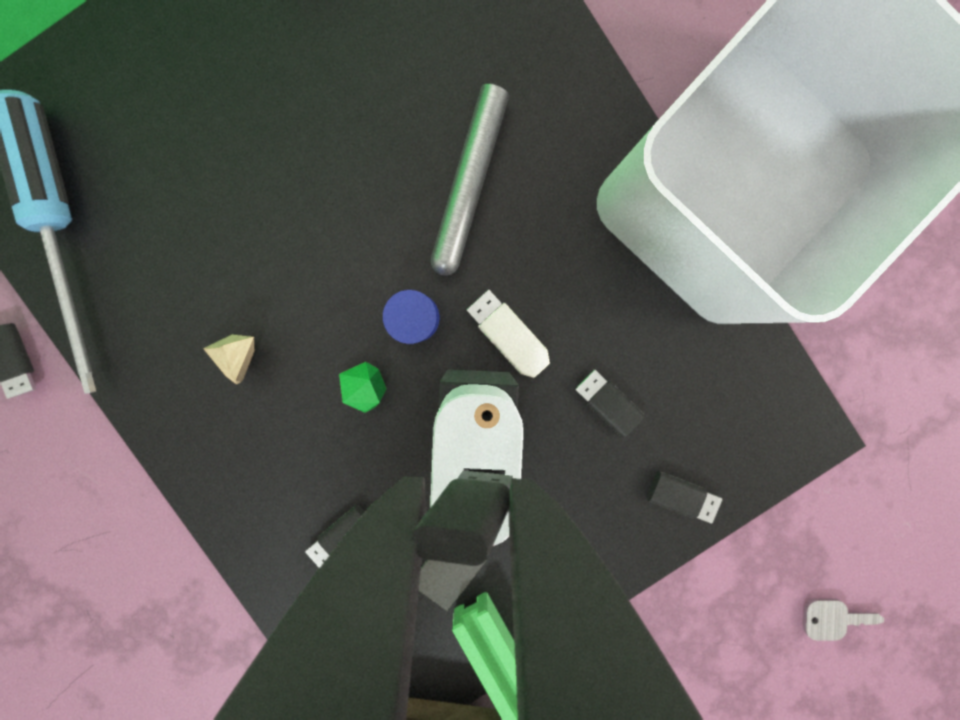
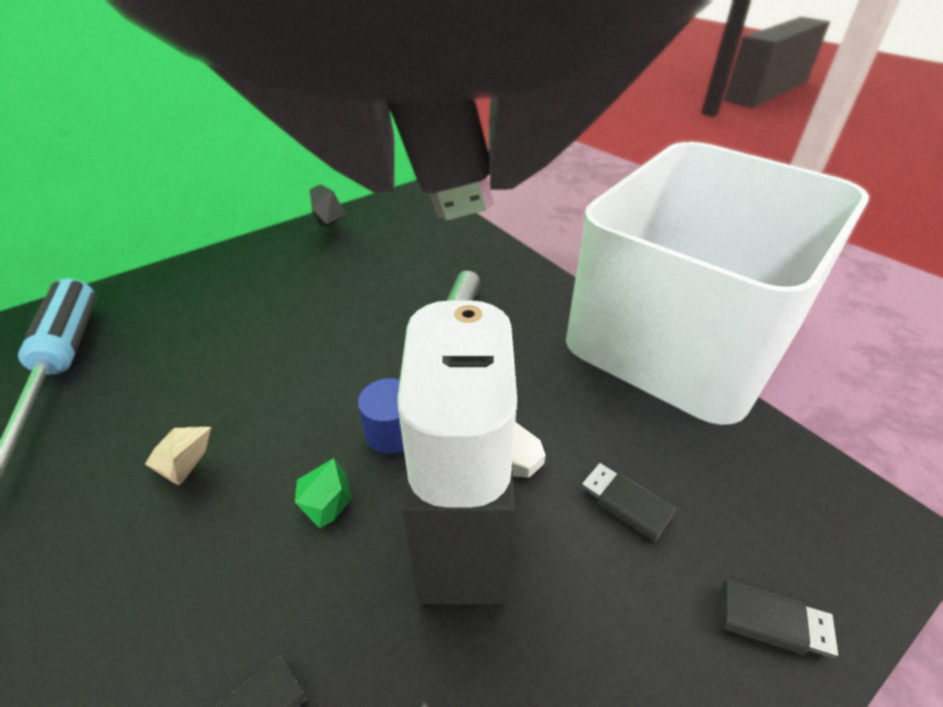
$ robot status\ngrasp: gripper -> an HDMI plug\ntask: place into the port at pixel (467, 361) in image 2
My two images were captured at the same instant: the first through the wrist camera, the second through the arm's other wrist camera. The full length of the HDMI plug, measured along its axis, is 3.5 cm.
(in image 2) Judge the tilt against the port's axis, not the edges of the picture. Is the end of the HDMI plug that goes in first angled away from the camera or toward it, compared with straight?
away

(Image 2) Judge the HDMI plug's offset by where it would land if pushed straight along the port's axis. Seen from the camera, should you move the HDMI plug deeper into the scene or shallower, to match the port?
Shallower

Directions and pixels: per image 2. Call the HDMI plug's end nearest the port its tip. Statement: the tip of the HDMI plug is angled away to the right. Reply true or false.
true
